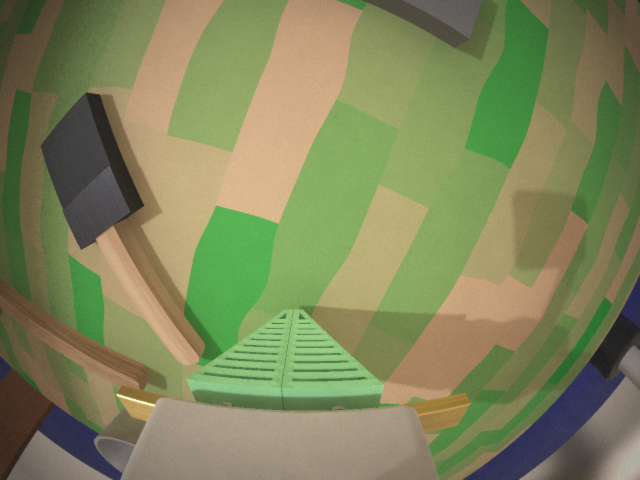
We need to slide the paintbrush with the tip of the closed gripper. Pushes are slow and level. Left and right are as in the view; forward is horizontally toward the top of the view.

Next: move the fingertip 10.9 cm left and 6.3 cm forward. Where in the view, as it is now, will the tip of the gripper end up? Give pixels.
(95, 209)

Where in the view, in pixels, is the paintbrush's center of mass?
(105, 219)

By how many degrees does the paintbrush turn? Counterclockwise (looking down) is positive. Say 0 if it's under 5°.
0

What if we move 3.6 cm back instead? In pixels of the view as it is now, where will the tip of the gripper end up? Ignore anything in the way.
(296, 368)

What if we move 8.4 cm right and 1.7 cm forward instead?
(453, 288)

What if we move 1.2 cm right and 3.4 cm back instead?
(317, 366)
